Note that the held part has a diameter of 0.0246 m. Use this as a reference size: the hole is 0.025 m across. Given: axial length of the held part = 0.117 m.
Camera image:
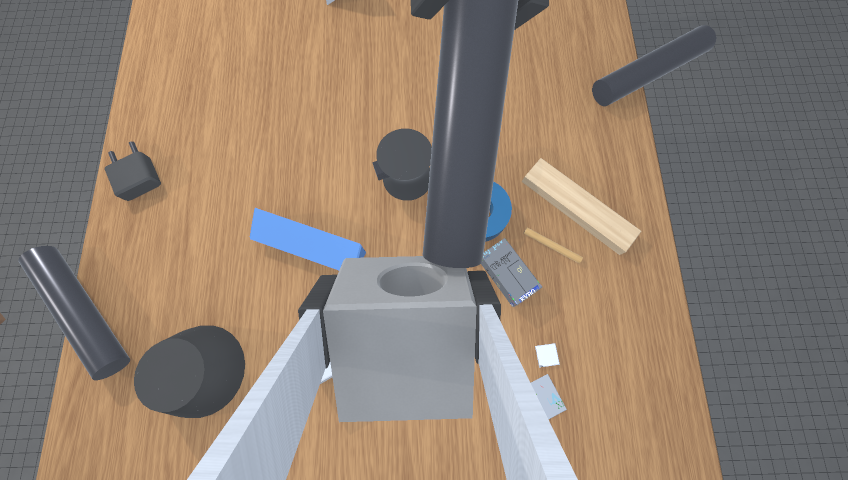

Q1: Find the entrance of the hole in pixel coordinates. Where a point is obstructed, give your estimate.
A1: (412, 278)
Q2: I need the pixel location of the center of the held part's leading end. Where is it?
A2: (452, 256)
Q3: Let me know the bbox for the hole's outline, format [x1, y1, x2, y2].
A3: [379, 263, 445, 294]
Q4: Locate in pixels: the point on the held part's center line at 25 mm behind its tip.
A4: (459, 196)
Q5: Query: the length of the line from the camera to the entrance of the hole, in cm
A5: 14.7 cm
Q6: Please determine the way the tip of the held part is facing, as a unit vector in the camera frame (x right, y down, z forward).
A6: [-0.08, 0.95, 0.30]
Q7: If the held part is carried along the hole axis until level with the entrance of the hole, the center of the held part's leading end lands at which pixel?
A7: (452, 262)
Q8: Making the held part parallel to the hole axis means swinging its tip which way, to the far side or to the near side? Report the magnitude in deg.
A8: 5° to the far side
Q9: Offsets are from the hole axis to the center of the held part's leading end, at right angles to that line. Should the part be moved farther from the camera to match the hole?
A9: No
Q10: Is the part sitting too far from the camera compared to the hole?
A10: Yes
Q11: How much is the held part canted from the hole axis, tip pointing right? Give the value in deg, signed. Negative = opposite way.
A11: -6
